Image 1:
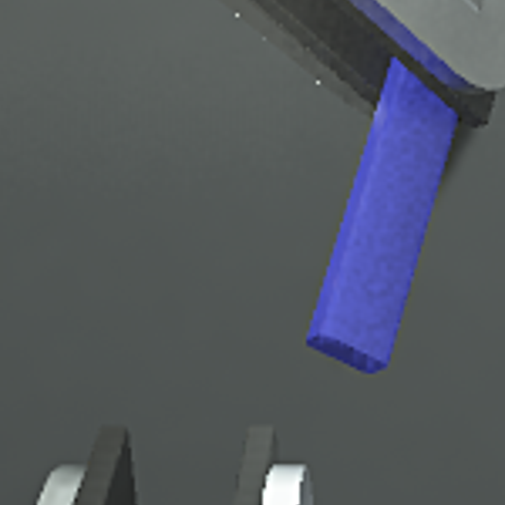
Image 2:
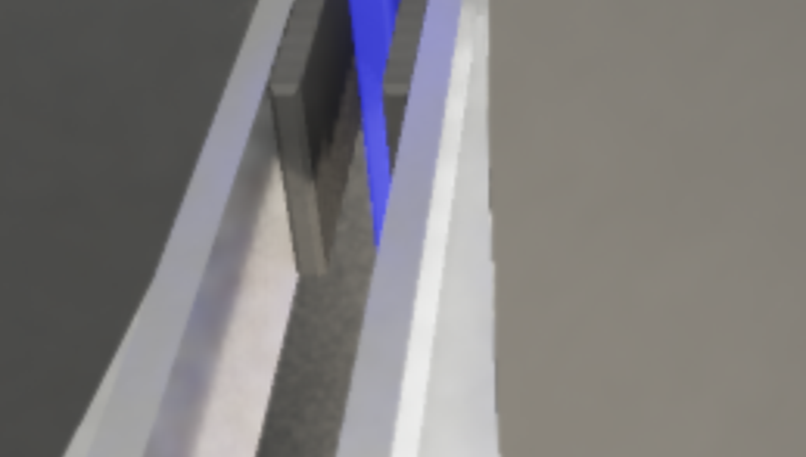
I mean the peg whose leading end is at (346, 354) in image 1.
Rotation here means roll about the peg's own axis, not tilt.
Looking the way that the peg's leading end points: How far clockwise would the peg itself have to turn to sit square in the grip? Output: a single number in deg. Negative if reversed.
-18.1
